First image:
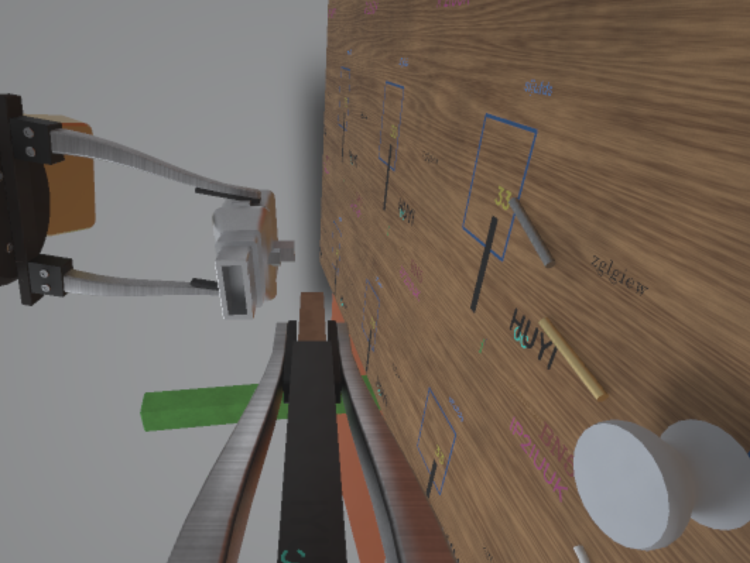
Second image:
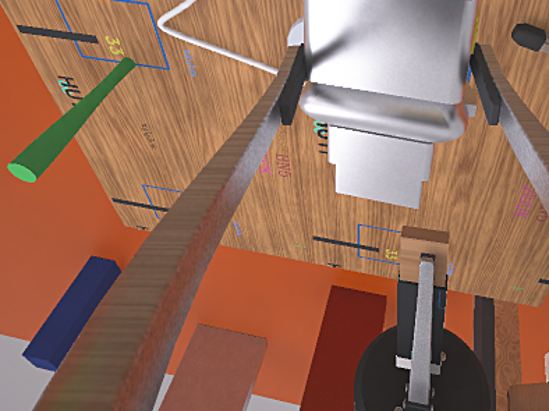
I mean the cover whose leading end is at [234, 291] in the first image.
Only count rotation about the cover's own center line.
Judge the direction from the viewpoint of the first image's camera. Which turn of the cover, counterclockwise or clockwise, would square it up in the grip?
Clockwise
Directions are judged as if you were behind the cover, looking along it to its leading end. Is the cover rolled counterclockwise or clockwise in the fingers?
Clockwise
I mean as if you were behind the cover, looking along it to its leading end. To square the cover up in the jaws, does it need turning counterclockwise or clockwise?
Counterclockwise
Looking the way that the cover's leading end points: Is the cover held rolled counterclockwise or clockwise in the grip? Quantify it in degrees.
Clockwise, 11.6 degrees
